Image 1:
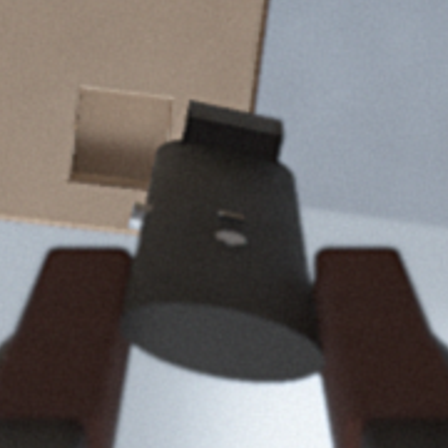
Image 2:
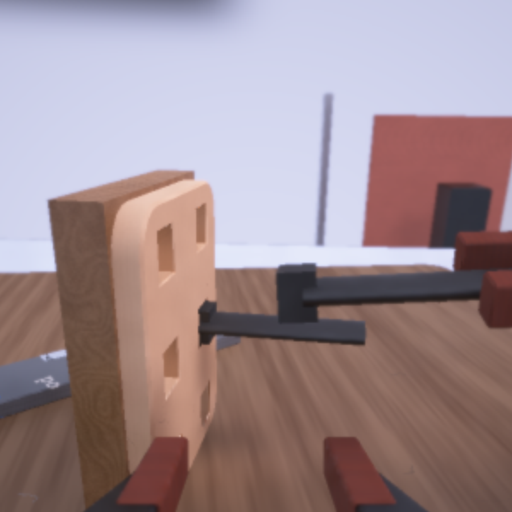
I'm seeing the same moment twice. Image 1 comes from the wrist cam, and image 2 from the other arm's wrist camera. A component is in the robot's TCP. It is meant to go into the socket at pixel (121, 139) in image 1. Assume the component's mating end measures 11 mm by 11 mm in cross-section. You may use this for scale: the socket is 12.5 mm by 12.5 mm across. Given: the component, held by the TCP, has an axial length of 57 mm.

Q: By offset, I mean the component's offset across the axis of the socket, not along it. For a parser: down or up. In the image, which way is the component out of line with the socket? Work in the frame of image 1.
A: up
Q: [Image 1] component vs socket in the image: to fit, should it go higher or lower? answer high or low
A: low
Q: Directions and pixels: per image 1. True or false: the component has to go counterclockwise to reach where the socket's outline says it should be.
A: True.
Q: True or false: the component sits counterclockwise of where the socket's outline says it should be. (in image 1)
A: False.
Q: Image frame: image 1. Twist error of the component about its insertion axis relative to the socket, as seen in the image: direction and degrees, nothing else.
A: clockwise 4.6°
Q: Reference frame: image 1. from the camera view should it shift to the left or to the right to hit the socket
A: to the left
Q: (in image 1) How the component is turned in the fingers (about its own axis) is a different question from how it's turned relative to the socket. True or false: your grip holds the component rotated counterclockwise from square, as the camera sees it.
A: False
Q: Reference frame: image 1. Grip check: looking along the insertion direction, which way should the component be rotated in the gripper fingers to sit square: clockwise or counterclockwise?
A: Counterclockwise
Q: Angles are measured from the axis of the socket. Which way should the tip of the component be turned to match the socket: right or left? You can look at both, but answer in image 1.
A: Left
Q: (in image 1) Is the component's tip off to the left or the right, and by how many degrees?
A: The right, 4.1°
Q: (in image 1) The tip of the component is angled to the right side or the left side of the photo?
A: It is angled to the right side.
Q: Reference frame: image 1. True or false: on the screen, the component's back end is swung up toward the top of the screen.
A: False
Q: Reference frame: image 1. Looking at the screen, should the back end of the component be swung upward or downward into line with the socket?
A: upward
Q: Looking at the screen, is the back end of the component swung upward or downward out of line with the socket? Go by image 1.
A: downward
